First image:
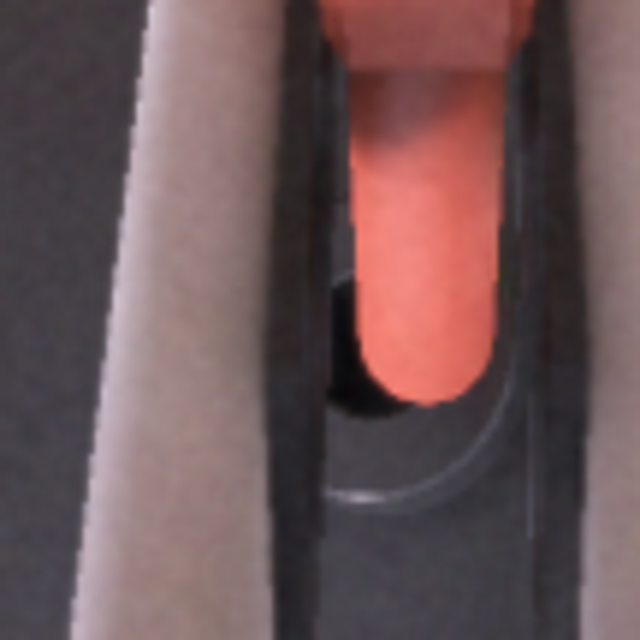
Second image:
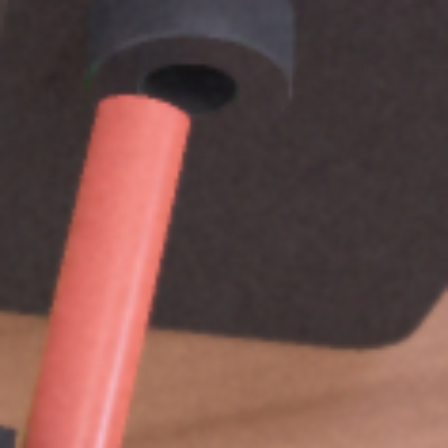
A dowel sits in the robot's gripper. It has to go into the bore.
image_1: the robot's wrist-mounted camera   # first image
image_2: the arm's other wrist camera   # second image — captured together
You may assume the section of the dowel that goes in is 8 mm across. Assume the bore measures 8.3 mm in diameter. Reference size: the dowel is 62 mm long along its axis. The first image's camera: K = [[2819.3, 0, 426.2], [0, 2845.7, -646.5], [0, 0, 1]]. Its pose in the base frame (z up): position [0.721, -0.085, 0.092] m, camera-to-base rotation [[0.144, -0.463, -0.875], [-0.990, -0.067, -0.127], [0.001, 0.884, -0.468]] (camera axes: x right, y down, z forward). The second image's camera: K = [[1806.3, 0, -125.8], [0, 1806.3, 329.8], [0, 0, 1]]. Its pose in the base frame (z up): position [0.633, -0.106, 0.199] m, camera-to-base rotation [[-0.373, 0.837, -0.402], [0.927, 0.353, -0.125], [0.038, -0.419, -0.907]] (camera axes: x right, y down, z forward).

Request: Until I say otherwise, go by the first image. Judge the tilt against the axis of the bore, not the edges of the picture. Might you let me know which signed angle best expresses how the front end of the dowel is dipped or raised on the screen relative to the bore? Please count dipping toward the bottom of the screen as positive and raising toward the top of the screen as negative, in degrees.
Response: +11°

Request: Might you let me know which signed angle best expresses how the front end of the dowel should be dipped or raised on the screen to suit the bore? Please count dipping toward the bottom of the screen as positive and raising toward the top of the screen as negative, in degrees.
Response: -11°

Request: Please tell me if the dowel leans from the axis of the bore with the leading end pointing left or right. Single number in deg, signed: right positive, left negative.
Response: -8

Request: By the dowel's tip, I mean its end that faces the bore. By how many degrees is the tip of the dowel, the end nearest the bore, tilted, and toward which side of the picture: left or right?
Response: 8° to the left
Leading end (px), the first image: [426, 334]
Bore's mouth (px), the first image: [371, 342]
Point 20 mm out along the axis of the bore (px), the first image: [316, 283]
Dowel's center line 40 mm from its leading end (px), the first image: [426, 45]
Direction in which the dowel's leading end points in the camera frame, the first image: [0.00, 0.62, 0.78]
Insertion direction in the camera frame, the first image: [0.13, 0.46, 0.88]
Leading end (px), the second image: [143, 115]
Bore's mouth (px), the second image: [188, 92]
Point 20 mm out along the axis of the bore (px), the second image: [180, 295]
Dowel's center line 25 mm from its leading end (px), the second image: [83, 387]
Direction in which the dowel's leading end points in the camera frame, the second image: [0.24, -0.94, 0.24]
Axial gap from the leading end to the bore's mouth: 2.9 mm
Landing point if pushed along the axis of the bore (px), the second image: [145, 87]
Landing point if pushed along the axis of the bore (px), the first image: [433, 342]

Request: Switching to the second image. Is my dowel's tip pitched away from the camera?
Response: No.

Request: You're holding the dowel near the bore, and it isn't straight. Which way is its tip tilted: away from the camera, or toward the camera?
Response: toward
